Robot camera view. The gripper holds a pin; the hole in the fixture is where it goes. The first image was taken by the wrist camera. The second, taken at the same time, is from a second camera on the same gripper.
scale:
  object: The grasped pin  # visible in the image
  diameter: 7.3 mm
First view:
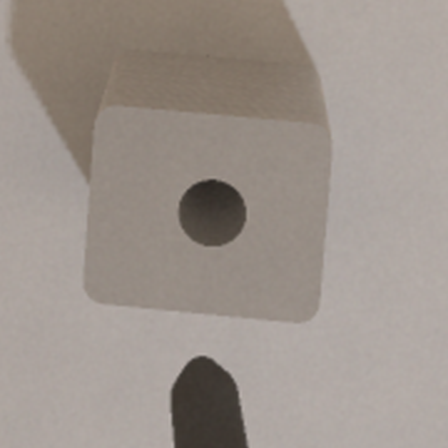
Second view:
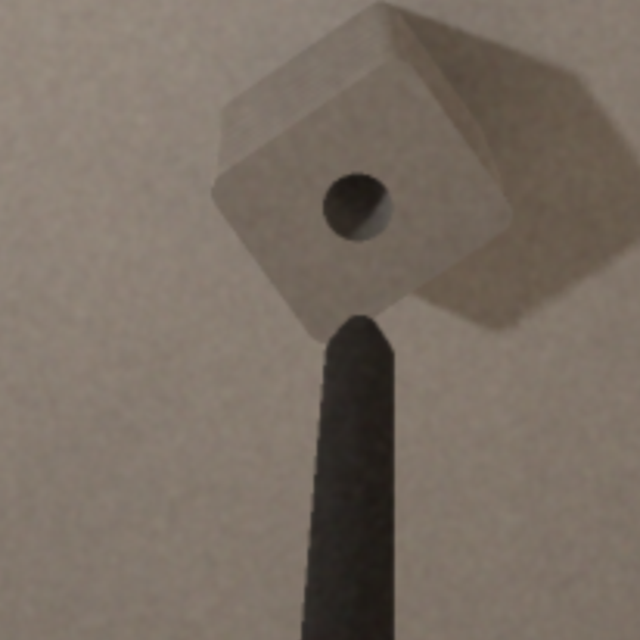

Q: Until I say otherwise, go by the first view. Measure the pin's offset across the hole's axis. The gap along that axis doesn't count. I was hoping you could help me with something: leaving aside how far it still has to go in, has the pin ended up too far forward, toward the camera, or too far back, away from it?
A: back
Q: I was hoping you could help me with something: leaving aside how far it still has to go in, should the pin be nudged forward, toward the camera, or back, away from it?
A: forward
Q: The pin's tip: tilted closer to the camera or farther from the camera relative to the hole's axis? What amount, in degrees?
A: 0°
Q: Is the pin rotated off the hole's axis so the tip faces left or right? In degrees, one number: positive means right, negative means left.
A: -6
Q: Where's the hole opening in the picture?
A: (212, 213)
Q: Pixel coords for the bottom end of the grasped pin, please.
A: (201, 373)
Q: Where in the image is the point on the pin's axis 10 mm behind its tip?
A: (208, 429)
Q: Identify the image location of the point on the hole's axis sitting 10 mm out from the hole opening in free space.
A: (210, 247)
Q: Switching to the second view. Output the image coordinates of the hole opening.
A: (357, 207)
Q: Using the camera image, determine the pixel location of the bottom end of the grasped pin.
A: (361, 332)
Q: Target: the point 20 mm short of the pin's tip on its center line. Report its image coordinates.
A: (355, 468)
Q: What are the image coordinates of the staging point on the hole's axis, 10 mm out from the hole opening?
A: (362, 245)
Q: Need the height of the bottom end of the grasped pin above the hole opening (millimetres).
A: 34
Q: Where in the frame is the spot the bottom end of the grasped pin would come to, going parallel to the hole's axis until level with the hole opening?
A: (345, 189)
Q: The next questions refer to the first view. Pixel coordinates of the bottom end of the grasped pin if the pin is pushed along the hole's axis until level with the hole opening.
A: (209, 234)
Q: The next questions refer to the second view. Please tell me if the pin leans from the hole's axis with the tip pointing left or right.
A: Right
